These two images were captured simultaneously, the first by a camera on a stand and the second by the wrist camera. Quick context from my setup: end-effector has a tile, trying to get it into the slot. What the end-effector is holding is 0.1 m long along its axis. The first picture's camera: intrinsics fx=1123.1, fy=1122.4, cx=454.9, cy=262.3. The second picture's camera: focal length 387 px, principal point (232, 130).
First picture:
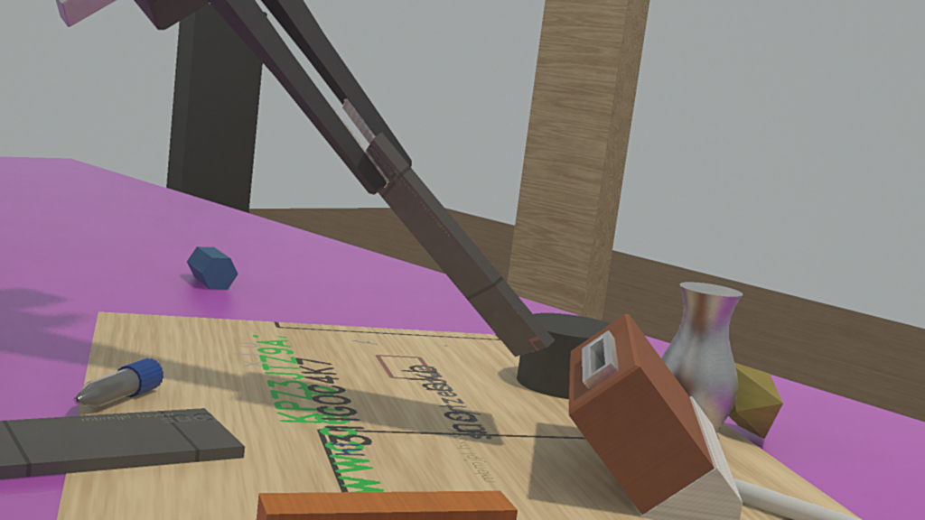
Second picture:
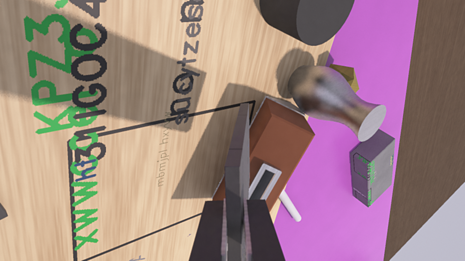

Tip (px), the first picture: (534, 349)
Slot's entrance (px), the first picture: (596, 354)
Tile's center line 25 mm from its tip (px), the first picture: (492, 299)
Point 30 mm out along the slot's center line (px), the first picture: (546, 286)
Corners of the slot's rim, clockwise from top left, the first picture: (589, 345), (601, 336), (604, 364), (590, 374)
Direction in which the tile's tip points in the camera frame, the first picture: [0.64, 0.77, 0.03]
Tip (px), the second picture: (245, 140)
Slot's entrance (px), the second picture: (253, 201)
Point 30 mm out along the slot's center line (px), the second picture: (255, 228)
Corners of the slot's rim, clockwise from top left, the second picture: (265, 170), (274, 174), (242, 231), (233, 227)
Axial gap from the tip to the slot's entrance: 8 mm
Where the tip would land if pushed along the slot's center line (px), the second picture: (245, 135)
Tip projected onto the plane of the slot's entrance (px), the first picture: (546, 366)
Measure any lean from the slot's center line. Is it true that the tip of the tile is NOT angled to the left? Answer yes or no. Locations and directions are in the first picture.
yes
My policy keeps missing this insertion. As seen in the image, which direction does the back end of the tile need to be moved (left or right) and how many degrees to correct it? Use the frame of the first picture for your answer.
Right, 3 degrees
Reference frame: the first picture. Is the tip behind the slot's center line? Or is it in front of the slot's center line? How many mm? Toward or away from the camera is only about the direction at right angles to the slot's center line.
Behind, 37 mm
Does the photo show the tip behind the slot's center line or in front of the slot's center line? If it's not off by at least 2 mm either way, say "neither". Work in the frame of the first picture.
Behind
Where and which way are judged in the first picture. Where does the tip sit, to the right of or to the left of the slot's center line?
Left
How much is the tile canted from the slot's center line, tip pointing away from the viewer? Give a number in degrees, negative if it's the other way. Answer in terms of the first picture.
-2
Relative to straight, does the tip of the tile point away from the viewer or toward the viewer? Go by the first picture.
toward
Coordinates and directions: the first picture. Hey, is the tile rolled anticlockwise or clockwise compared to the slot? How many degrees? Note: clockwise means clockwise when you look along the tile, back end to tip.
Anticlockwise, 28°
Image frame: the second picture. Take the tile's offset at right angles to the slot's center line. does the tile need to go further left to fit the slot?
no
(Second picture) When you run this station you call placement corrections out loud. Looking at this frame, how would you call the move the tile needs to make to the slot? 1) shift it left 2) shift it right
2
